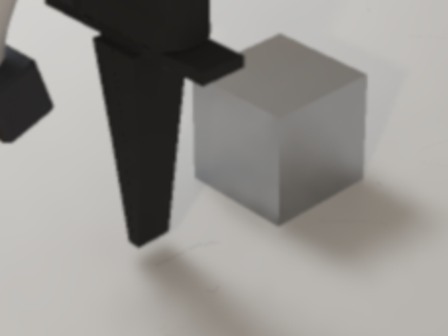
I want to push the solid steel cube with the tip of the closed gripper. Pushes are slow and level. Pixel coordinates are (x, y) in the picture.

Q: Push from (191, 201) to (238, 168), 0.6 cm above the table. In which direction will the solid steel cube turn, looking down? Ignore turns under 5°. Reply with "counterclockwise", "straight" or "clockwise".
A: clockwise
